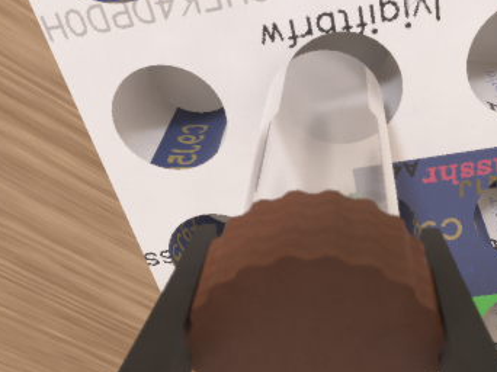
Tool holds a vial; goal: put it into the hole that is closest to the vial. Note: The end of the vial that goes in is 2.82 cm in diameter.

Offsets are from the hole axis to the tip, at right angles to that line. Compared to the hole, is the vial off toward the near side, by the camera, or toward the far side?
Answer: Toward the far side, 2.4 mm.

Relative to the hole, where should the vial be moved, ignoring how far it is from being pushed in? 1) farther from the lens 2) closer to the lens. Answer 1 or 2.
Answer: 2

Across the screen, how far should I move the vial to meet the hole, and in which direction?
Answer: 4.3 mm to the right

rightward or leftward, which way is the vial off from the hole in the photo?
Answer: leftward

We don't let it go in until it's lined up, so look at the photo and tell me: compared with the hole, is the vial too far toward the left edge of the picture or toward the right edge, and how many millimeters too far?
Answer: Toward the left edge, 4.3 mm
